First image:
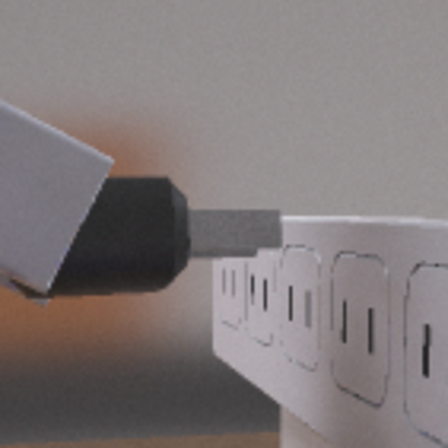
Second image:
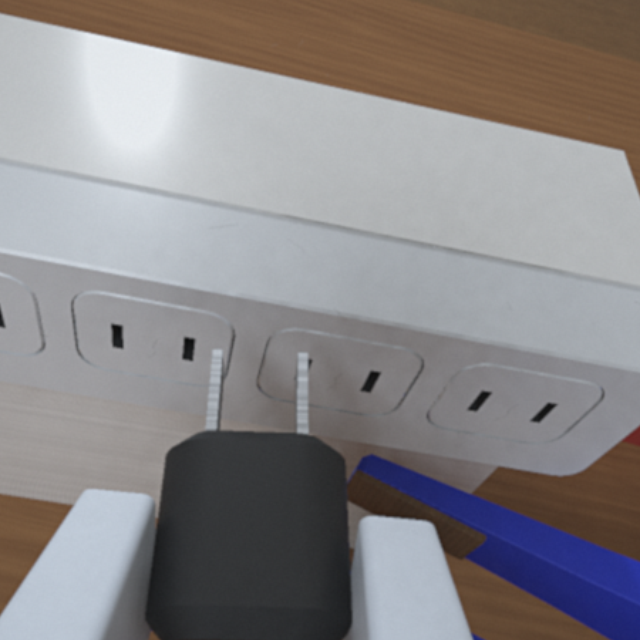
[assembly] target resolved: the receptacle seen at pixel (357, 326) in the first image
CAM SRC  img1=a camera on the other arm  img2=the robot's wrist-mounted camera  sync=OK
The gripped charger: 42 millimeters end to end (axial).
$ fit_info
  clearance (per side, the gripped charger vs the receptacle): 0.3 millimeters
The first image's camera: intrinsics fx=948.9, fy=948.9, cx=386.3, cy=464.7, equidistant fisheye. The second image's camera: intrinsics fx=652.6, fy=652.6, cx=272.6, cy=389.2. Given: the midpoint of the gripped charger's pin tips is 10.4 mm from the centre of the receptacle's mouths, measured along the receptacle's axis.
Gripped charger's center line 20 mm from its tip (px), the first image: (150, 236)
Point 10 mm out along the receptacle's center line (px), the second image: (335, 422)
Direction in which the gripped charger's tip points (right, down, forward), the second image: [0.02, -0.83, 0.55]
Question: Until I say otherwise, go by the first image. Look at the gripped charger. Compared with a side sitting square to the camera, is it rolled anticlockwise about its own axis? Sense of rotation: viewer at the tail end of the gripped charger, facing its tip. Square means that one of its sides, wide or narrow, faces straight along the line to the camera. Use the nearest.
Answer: Yes
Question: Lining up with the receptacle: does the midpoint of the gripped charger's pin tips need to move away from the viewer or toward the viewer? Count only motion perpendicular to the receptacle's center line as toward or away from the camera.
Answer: Toward
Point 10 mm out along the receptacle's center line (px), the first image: (295, 327)
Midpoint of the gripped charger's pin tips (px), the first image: (269, 234)
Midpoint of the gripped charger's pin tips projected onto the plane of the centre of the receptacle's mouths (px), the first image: (329, 234)
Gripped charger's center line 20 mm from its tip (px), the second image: (255, 479)
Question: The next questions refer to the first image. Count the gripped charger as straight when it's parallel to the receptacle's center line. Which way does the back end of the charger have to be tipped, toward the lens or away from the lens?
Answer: Away from the lens
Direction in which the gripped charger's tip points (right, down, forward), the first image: [0.91, -0.09, 0.41]
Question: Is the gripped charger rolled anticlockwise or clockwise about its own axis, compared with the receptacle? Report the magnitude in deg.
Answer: Anticlockwise, 8°
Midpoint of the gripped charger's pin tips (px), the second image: (260, 361)
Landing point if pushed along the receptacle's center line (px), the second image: (266, 311)
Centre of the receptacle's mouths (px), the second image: (337, 375)
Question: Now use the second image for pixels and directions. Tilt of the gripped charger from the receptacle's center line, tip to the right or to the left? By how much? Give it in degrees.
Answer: Left, 4°
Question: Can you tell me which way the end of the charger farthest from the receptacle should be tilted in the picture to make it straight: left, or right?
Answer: Left
